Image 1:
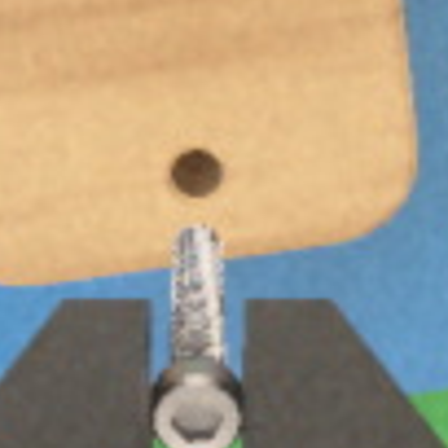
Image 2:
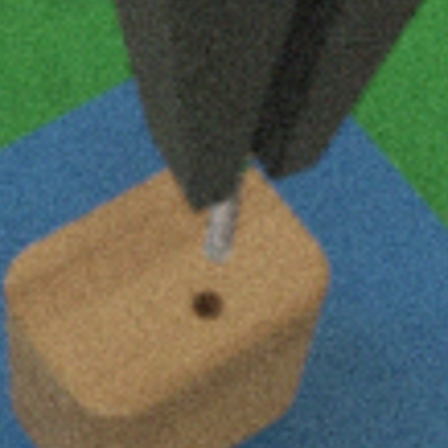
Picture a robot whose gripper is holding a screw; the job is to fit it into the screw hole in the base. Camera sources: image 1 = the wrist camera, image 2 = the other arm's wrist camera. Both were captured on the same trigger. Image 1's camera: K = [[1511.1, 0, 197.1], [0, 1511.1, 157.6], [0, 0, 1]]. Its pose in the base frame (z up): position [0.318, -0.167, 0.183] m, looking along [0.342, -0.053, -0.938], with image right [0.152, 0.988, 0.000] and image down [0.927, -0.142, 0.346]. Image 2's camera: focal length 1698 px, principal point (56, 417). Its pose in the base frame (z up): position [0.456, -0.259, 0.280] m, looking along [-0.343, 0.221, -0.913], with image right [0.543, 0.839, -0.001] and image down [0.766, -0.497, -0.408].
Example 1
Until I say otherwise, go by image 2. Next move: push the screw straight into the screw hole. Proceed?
Yes. It's lined up and straight, so guide it straight in.
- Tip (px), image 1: (197, 245)
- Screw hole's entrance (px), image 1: (197, 176)
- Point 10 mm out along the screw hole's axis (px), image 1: (197, 218)
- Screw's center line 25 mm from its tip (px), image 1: (197, 395)
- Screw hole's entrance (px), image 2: (208, 303)
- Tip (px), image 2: (217, 251)
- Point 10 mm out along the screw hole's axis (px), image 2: (214, 270)
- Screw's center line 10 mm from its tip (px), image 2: (223, 214)
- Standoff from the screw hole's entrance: 16 mm
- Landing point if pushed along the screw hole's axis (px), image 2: (208, 303)
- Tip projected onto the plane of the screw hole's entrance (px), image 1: (197, 176)
